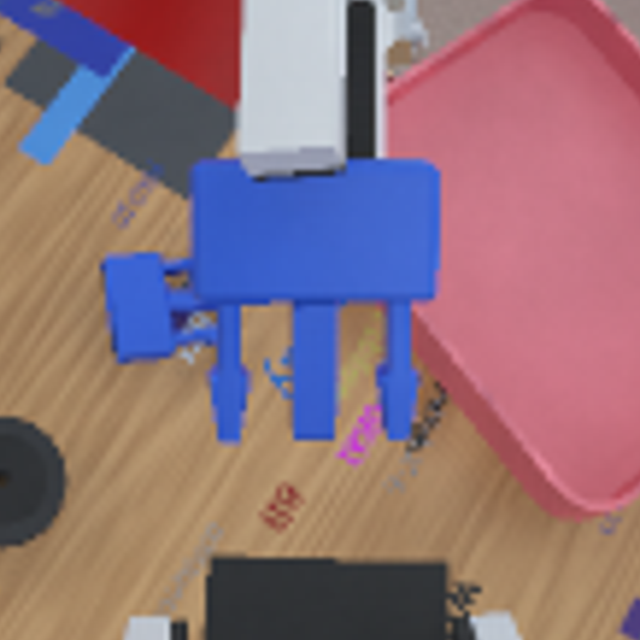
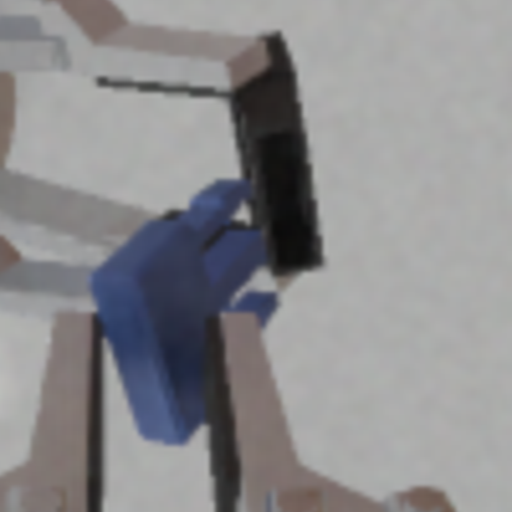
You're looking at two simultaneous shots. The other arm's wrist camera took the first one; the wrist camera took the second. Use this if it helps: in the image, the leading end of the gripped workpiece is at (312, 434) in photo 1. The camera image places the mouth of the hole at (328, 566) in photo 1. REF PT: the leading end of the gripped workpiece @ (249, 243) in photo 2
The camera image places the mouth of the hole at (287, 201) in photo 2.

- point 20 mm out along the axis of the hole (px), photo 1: (333, 422)
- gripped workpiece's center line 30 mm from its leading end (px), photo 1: (314, 202)
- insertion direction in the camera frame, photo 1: [-0.05, 0.91, -0.40]
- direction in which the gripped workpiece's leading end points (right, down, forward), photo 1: [0.00, 0.98, 0.17]
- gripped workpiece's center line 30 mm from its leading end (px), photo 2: (153, 347)
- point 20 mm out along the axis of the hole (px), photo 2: (303, 260)
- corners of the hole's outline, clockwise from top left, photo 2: (256, 136), (296, 128), (316, 262), (277, 270)
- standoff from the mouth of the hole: 15.7 mm
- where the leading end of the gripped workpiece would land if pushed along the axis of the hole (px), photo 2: (240, 198)
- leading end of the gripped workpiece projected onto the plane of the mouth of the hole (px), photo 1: (308, 553)
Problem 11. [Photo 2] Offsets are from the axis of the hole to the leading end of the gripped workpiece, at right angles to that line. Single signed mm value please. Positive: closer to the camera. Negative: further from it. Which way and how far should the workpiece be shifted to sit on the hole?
-3.1
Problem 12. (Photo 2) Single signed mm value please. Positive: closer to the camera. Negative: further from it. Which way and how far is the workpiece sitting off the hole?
3.1
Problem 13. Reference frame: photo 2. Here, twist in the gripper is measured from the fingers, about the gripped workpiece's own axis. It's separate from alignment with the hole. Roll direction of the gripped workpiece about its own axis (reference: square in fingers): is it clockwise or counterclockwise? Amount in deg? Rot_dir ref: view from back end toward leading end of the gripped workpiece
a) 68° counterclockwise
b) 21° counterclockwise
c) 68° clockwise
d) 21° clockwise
b
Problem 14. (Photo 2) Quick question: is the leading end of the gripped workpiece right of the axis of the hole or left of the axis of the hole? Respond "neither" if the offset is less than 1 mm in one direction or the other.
left
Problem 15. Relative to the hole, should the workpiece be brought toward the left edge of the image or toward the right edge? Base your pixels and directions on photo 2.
It should be brought toward the right edge.
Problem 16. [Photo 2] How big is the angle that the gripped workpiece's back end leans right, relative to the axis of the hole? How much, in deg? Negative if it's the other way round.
-34
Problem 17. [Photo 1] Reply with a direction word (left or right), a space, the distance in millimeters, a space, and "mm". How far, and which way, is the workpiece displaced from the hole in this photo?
left 2.6 mm
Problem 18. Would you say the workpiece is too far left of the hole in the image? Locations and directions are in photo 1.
Yes
